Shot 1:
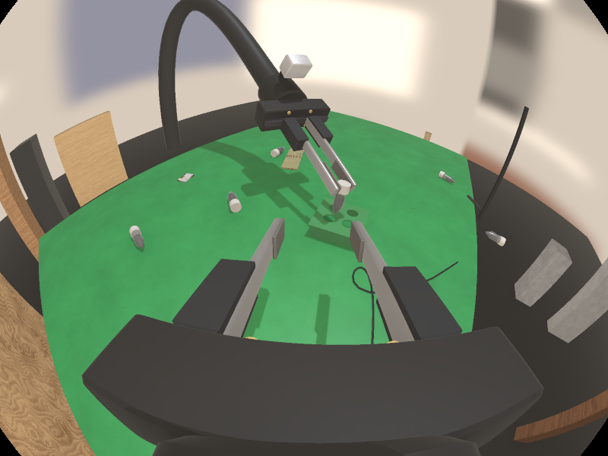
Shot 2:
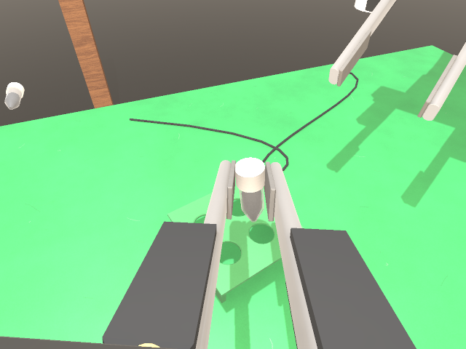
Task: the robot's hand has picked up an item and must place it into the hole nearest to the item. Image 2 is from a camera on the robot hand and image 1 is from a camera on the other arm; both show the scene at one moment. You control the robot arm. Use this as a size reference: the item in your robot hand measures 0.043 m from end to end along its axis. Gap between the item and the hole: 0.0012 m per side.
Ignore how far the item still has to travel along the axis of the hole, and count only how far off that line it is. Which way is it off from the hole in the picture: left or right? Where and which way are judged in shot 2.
Left

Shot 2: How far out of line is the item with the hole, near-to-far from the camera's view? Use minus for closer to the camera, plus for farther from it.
+2.4 mm

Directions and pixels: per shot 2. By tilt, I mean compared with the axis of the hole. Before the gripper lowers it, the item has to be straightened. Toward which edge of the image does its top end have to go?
Right

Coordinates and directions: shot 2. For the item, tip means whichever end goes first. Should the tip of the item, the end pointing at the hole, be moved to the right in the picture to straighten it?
No
